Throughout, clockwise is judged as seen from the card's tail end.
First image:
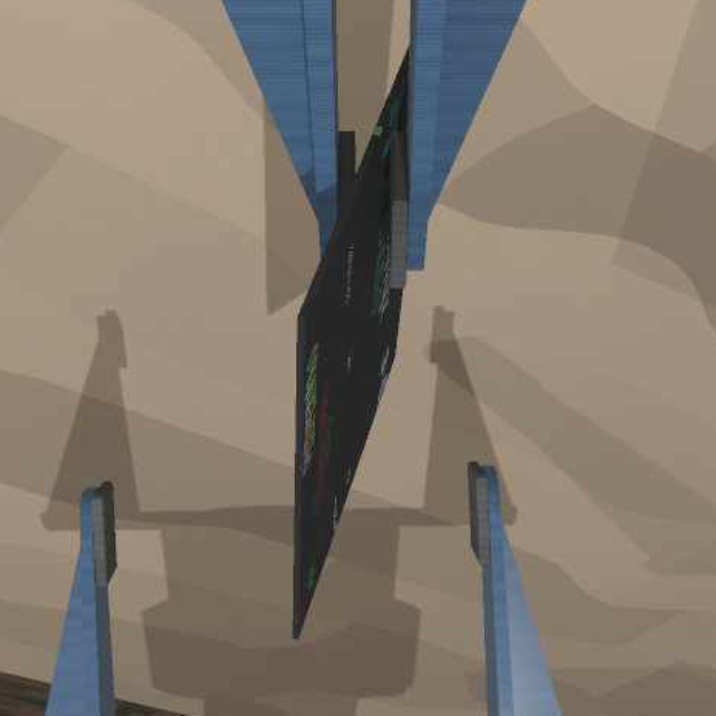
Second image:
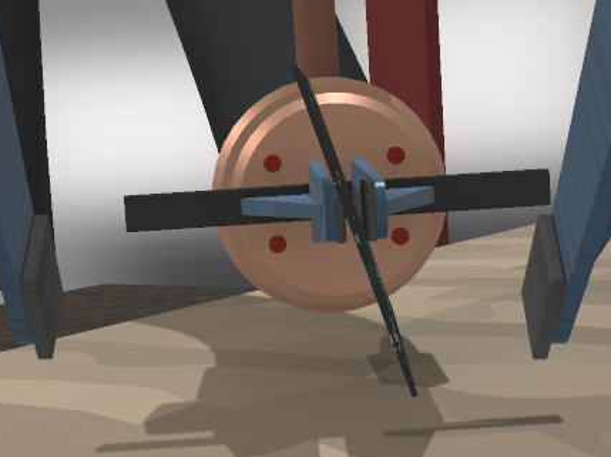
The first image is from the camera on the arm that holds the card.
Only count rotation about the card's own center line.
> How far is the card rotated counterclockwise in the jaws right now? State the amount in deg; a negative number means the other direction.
-16.8
